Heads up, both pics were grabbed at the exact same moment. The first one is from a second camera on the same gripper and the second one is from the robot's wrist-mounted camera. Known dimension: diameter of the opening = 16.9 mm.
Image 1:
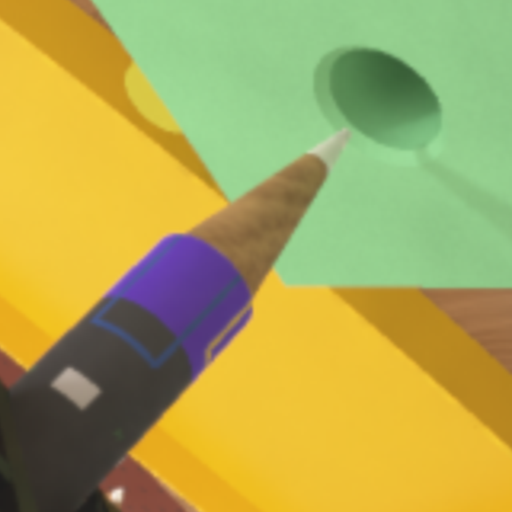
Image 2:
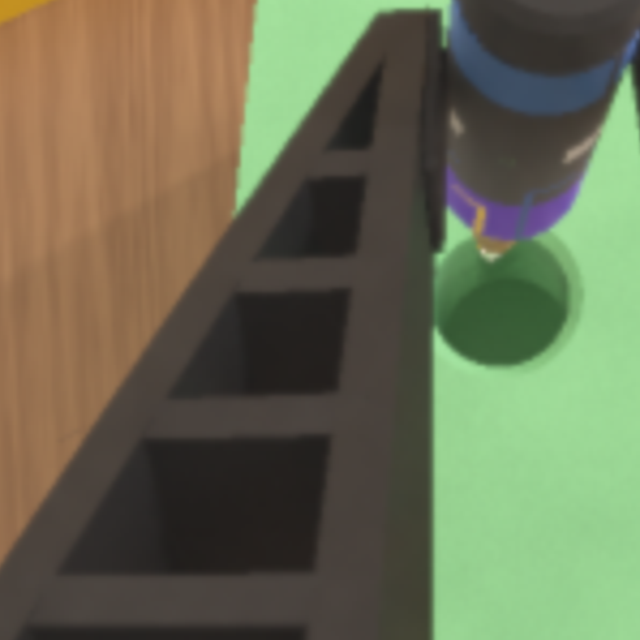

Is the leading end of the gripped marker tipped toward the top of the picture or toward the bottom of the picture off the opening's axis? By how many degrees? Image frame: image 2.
1° up
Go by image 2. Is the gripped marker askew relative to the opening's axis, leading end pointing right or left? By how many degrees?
6° left
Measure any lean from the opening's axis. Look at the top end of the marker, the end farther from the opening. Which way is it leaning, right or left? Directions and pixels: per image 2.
Right
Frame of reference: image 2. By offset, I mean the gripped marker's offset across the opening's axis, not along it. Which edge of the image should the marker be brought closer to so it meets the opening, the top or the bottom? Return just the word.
bottom
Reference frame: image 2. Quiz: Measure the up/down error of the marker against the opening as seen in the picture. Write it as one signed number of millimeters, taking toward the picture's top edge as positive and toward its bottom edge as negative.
+4.1 mm
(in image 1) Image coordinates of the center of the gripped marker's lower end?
(347, 133)
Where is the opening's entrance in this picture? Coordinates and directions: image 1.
(379, 107)
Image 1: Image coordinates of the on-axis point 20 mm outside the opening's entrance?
(307, 204)
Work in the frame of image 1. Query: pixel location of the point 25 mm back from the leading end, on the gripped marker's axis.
(243, 241)
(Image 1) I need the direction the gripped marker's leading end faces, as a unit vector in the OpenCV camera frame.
[0.64, -0.65, 0.41]
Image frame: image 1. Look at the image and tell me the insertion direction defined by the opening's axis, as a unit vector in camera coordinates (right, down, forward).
[0.59, -0.72, 0.36]
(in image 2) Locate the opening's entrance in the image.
(498, 295)
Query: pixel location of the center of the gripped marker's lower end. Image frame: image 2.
(489, 253)
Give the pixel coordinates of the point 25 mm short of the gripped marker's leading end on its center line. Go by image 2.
(503, 194)
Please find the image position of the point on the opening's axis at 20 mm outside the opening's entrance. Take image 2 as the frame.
(489, 252)
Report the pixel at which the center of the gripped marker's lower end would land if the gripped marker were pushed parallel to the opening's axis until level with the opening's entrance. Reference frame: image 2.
(491, 261)
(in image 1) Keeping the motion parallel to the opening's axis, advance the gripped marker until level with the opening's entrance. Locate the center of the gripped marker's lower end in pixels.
(359, 116)
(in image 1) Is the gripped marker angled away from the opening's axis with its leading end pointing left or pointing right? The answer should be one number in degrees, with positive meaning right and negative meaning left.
5
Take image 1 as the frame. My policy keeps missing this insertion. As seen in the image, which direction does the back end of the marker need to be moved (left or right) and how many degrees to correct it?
Right, 5 degrees
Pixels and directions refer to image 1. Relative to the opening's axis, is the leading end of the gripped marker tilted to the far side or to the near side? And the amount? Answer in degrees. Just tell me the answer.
4° to the far side
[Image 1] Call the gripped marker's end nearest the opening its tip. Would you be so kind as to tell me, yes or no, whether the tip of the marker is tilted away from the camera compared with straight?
Yes
